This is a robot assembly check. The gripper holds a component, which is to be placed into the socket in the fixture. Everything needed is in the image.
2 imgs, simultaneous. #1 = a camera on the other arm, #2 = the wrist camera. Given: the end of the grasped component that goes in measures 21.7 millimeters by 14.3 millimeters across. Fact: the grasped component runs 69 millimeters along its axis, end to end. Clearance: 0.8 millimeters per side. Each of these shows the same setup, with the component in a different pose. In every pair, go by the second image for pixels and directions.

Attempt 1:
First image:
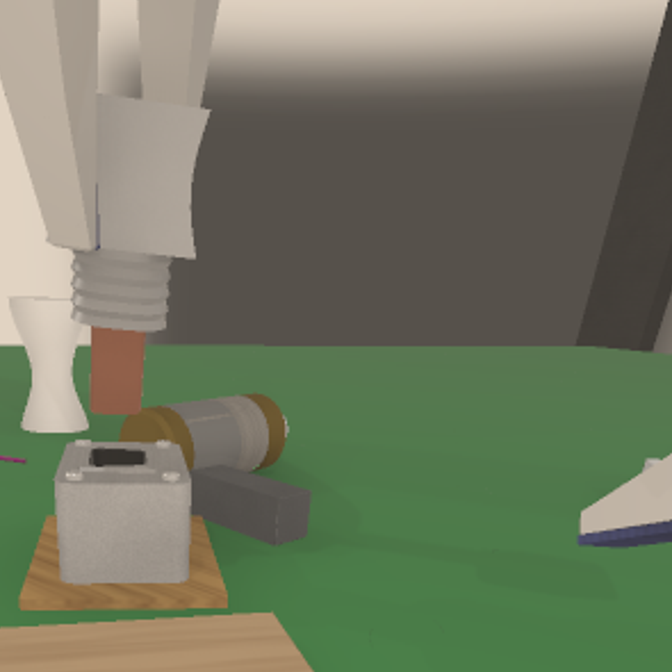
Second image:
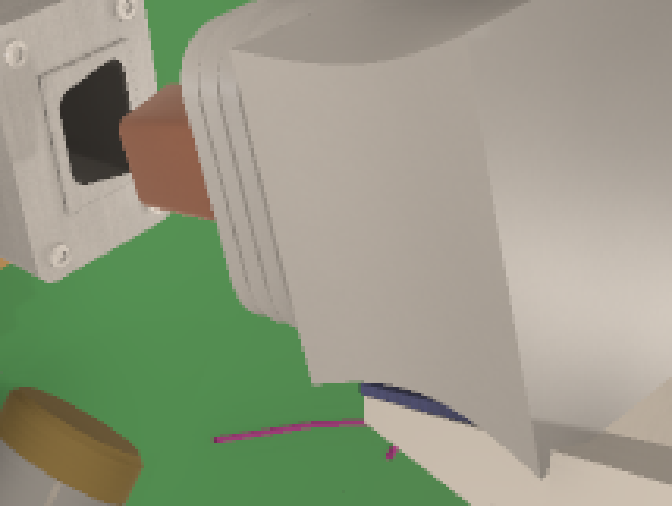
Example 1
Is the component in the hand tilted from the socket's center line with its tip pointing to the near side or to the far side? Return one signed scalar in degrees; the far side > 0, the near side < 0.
8
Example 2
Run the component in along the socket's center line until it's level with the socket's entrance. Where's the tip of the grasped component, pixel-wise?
(102, 135)
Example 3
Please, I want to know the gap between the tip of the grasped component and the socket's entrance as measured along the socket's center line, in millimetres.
15.0 mm

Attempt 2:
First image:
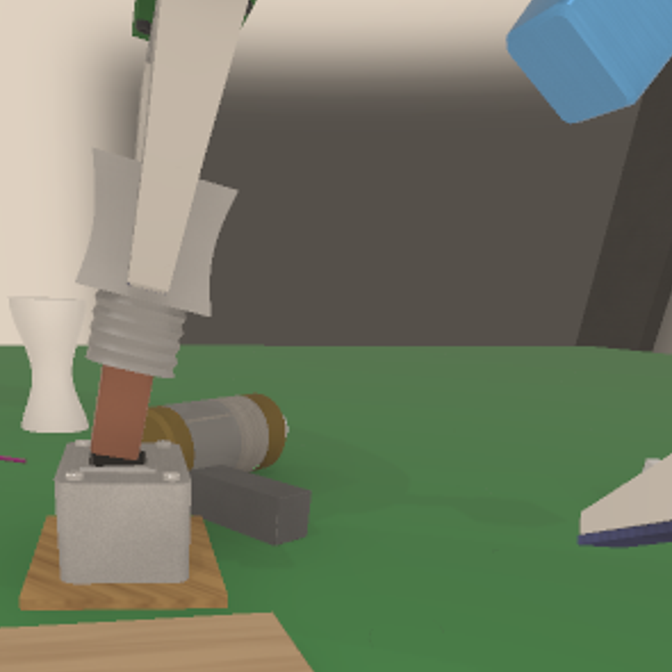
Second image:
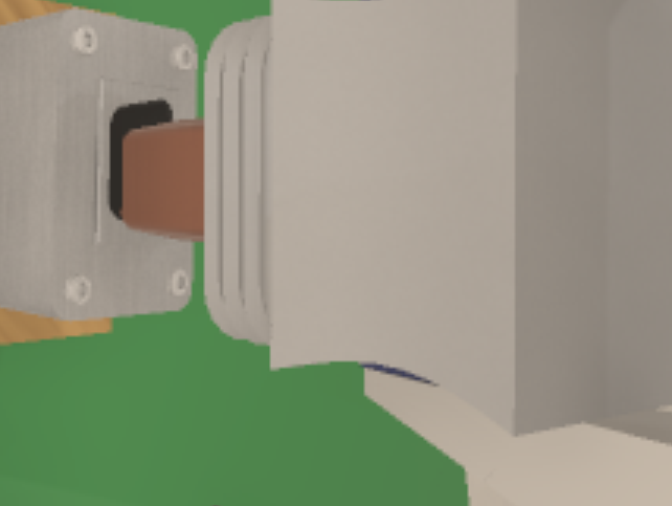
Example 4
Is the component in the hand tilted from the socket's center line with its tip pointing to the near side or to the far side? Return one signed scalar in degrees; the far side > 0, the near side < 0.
11
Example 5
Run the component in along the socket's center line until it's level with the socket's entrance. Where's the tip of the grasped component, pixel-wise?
(145, 179)
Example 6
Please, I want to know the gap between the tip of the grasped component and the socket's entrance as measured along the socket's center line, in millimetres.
1.5 mm
